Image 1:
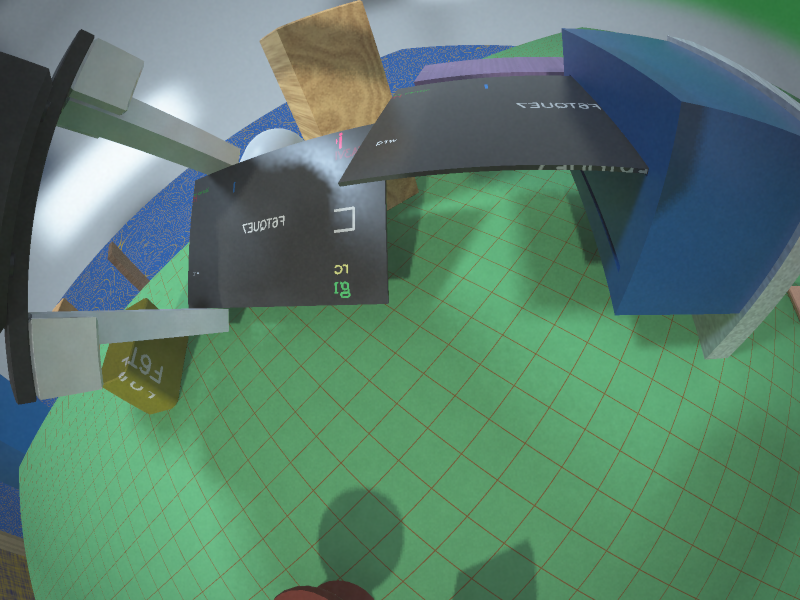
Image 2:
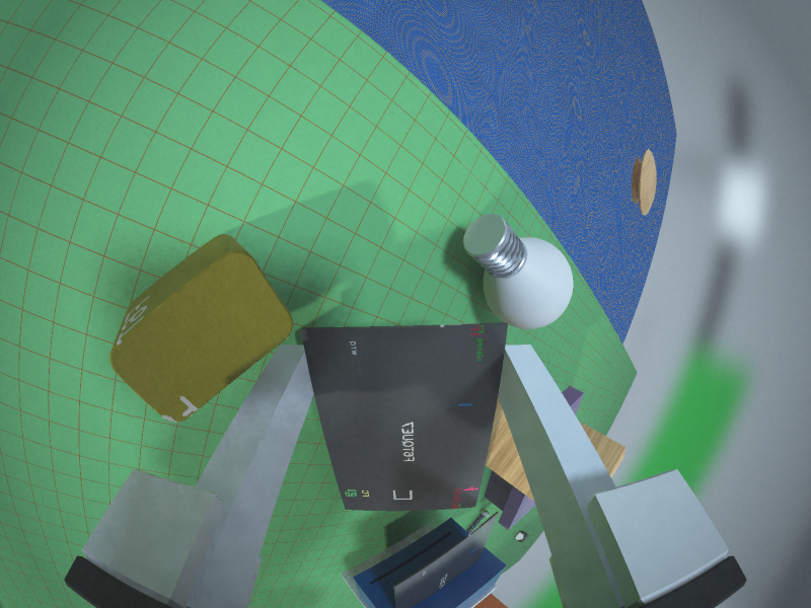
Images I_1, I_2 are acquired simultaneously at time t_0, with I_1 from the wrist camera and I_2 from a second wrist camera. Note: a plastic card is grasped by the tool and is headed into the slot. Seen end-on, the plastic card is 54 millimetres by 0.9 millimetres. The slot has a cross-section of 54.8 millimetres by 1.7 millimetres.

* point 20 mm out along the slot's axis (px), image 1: x=516, y=190
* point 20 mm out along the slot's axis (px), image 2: x=413, y=543
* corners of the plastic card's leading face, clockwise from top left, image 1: x=384, y=125, x=385, y=126, x=389, y=298, x=388, y=298
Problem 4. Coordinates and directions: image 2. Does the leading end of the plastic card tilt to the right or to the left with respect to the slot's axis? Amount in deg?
right, 2 degrees
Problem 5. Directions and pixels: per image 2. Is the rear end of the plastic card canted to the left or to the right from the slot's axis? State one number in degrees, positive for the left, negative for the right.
2
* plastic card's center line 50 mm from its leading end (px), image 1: x=249, y=228
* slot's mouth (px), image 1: x=590, y=190
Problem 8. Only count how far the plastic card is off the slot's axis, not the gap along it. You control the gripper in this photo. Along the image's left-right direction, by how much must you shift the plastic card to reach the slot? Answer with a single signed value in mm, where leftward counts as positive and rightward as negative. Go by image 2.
-2.0 mm
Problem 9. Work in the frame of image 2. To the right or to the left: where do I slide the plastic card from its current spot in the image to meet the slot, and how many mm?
To the right, 2.0 mm
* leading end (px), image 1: x=386, y=205
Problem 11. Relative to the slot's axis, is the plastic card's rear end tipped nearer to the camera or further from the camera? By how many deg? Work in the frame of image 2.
nearer, 1 degree
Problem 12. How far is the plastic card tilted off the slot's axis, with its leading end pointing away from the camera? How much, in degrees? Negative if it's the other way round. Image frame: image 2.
1
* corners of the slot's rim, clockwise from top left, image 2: x=370, y=581, x=449, y=531, x=451, y=533, x=372, y=584
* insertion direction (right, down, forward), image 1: [0.95, 0.00, -0.31]
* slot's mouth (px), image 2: x=413, y=558
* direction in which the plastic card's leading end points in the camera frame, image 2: [0.03, 0.92, 0.39]
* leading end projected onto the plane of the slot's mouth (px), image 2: x=409, y=559
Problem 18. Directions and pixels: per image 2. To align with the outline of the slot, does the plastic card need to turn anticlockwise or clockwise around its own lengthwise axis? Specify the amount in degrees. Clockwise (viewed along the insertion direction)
anticlockwise, 37 degrees
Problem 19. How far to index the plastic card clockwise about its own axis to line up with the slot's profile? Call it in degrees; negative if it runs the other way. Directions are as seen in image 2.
-37
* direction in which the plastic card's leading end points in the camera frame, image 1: [0.95, -0.03, -0.30]
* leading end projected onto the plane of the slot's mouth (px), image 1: x=592, y=197
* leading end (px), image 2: x=410, y=510
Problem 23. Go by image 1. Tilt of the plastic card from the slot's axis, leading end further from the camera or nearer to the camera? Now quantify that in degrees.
further, 1 degree
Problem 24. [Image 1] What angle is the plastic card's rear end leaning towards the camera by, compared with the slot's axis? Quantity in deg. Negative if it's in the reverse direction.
1
